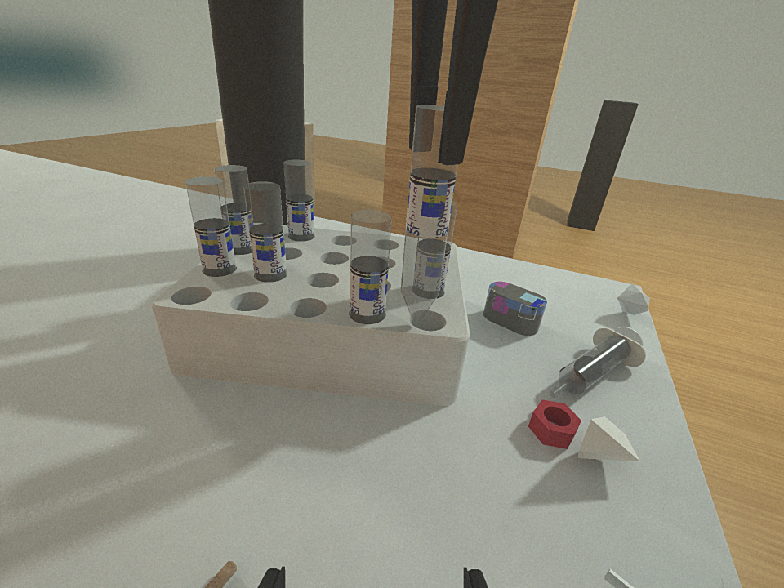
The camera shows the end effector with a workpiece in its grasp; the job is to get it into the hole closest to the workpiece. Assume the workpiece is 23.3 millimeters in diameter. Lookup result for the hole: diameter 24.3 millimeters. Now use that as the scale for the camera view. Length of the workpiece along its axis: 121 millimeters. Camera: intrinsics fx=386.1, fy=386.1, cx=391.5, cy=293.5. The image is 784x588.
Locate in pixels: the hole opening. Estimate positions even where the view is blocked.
[427, 320]
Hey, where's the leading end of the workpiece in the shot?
[416, 319]
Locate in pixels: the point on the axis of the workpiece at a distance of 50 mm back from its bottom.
[424, 246]
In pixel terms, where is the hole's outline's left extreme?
[409, 317]
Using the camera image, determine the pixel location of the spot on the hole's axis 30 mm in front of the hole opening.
[433, 279]
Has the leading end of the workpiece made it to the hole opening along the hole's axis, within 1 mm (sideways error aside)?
no
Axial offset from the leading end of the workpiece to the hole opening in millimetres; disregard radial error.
4.5 mm
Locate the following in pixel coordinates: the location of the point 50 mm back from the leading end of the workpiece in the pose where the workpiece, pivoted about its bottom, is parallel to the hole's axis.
[425, 245]
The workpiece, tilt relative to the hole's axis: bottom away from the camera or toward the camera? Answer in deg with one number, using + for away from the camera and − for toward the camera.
2
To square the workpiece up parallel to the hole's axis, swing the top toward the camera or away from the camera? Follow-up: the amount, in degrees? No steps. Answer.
away, 2 degrees
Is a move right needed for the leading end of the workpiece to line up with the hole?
yes
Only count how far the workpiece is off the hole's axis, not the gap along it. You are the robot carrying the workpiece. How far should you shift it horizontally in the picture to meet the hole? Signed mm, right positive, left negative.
+7.2 mm
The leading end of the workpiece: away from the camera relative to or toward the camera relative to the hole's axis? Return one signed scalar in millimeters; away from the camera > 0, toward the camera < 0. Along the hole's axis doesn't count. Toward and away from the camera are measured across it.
-7.3
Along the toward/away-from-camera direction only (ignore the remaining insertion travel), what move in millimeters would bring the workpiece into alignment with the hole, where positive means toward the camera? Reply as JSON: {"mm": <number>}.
{"mm": -7.3}
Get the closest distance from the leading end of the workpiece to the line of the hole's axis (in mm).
10.3 mm
